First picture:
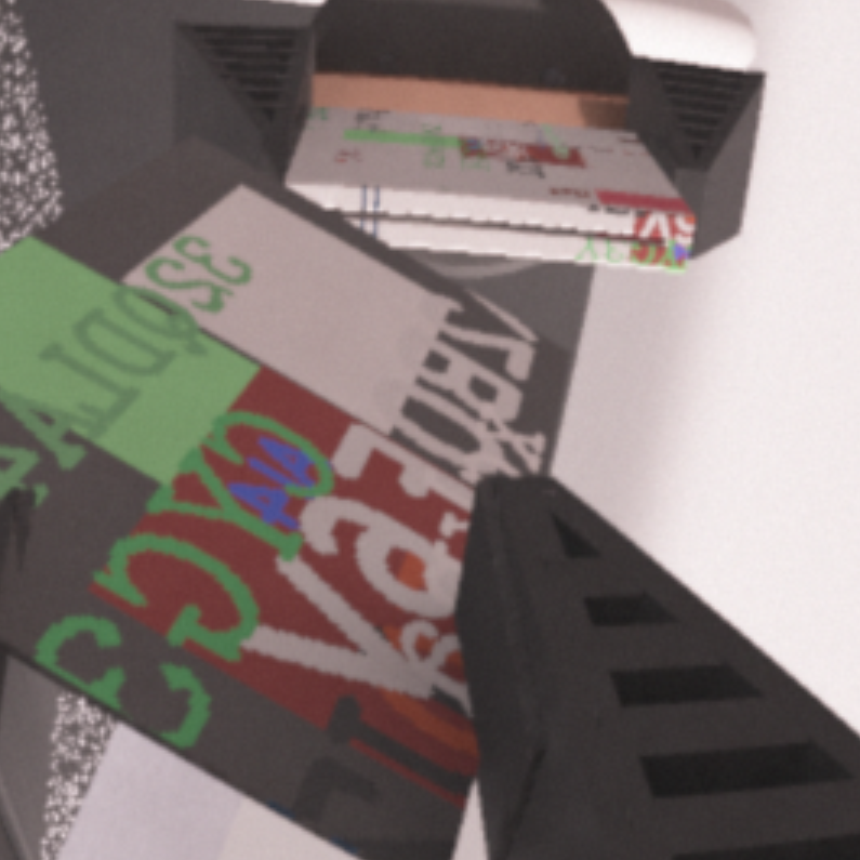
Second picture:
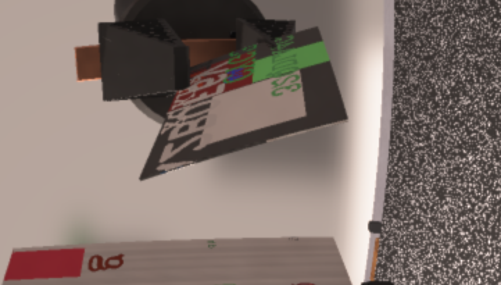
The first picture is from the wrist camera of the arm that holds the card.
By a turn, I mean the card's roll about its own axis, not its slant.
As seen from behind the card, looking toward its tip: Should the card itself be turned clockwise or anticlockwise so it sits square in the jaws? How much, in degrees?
26° anticlockwise
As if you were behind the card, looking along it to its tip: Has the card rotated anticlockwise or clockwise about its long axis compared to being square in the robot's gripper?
Clockwise
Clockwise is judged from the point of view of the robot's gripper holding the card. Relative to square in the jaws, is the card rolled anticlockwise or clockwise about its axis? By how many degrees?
26° clockwise
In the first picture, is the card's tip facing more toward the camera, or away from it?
Away
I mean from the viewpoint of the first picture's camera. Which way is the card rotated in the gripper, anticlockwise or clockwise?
Clockwise
